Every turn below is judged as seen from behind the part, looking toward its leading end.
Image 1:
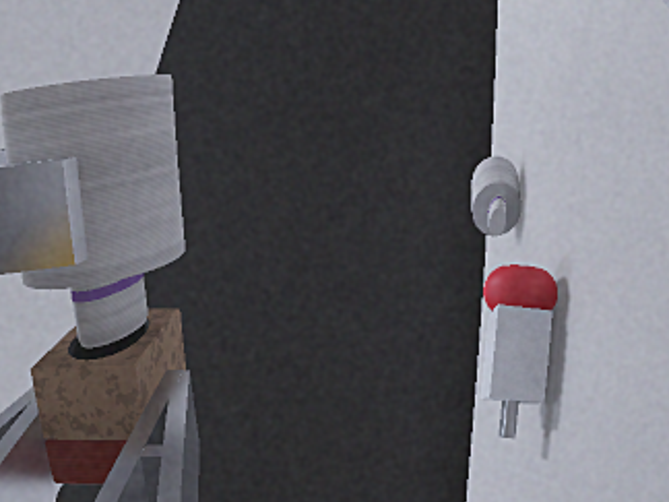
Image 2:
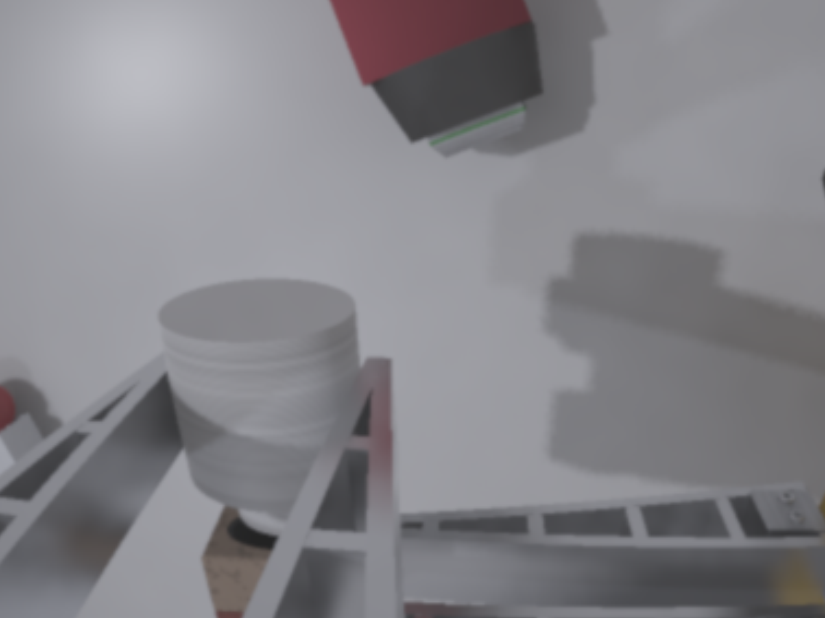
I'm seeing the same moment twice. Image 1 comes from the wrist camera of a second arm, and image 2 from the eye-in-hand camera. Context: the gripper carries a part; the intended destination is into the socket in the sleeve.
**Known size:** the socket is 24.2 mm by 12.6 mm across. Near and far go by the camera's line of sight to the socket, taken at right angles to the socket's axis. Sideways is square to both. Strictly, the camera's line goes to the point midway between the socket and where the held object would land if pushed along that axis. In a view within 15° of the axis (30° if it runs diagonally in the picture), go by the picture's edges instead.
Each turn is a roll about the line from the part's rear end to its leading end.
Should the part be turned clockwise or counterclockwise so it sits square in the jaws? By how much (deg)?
7 degrees counterclockwise
